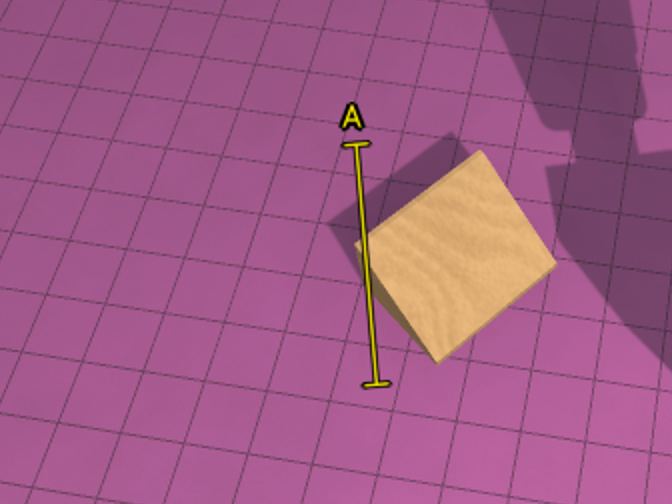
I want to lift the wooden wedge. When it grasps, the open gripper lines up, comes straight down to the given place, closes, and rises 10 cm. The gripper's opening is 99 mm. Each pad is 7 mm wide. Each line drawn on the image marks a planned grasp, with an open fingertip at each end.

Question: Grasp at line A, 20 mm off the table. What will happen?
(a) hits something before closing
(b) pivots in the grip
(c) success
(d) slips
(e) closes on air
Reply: d
